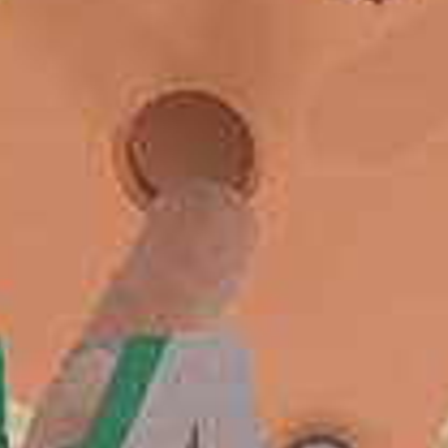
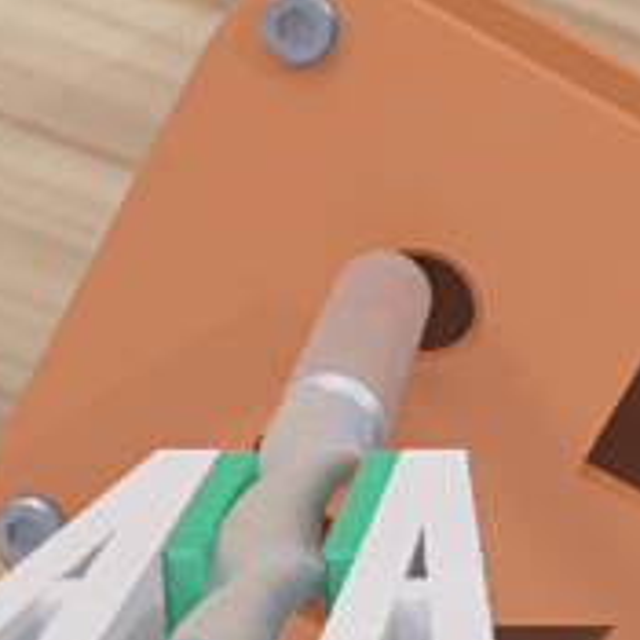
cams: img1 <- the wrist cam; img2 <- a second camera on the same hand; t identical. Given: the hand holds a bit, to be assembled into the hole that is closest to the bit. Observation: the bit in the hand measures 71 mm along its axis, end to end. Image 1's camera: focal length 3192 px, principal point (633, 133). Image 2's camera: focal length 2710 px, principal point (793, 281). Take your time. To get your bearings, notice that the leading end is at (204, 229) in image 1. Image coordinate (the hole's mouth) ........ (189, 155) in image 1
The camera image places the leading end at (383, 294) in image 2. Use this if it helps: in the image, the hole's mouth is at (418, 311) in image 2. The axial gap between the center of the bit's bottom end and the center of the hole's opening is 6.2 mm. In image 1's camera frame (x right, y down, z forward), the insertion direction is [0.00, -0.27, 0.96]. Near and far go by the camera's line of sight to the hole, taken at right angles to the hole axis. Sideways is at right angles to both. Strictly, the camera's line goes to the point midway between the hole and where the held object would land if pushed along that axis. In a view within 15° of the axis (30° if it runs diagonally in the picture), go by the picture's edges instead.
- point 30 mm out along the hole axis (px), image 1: (119, 302)
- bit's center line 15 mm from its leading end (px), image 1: (164, 305)
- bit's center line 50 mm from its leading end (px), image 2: (286, 534)
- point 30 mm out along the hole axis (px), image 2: (360, 438)
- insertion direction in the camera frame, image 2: [0.00, -0.27, 0.96]
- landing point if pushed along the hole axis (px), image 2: (395, 272)
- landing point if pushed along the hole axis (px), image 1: (216, 201)

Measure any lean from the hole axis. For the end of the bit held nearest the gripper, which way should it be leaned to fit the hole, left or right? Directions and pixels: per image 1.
right

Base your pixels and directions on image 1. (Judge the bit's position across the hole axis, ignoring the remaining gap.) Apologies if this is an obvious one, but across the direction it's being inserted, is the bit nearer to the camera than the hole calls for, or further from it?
further

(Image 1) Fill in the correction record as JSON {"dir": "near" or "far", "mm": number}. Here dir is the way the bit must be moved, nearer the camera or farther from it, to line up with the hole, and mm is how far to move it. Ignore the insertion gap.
{"dir": "near", "mm": 2.1}

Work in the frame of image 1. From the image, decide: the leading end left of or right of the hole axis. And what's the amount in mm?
right, 2.8 mm

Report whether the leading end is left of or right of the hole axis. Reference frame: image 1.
right
